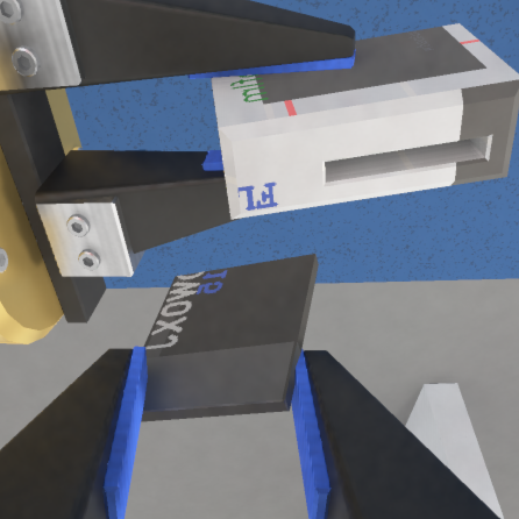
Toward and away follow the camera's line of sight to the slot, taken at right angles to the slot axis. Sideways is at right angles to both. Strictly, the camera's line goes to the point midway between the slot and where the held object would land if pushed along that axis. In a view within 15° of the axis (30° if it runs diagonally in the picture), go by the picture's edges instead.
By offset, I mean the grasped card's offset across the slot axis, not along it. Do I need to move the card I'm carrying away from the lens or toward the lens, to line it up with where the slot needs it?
I need to move it toward the lens.

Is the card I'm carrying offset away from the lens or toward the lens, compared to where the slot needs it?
It's offset away from the lens.

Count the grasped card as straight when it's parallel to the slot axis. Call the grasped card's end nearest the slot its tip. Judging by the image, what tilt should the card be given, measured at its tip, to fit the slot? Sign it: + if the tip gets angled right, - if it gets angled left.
-16°

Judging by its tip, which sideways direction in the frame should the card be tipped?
Left

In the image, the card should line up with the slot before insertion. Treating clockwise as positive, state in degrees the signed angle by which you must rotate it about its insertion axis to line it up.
+11°

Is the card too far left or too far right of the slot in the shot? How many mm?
Left, 29.2 mm

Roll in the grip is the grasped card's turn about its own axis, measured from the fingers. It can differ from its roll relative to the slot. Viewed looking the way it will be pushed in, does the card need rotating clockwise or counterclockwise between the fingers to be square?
clockwise
